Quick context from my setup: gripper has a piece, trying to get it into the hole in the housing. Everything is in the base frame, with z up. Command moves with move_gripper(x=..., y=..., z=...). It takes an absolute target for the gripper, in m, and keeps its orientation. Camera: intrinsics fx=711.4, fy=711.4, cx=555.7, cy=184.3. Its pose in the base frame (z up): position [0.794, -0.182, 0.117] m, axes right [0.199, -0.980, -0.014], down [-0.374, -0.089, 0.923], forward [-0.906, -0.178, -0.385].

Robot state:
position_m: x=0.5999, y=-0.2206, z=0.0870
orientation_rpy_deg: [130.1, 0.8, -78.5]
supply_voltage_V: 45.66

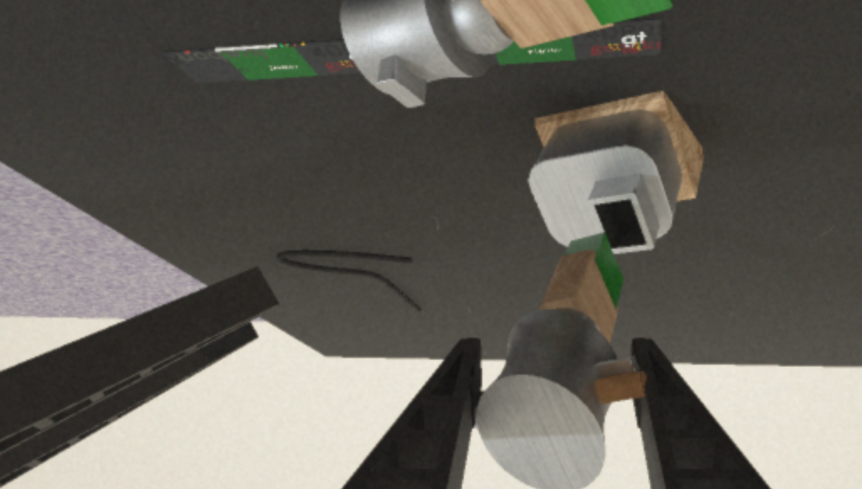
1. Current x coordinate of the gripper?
0.5999 m
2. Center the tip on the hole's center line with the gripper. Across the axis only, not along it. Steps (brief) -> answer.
Now at x=0.5999, y=-0.2206, z=0.0870
Move by x=-0.0012, y=-0.0033, z=0.0022
x: 0.5999 - 0.0012 = 0.5987
y: -0.2206 - 0.0033 = -0.2239
z: 0.0870 + 0.0022 = 0.0892
Answer: move_gripper(x=0.5987, y=-0.2239, z=0.0892)
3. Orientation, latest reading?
[130.1, 0.8, -78.5]
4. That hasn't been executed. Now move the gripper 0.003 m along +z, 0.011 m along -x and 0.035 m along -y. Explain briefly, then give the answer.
Now at x=0.5999, y=-0.2206, z=0.0870
Move by x=-0.0110, y=-0.0350, z=0.0030
x: 0.5999 - 0.0110 = 0.5889
y: -0.2206 - 0.0350 = -0.2556
z: 0.0870 + 0.0030 = 0.0900
Answer: move_gripper(x=0.5889, y=-0.2556, z=0.0900)
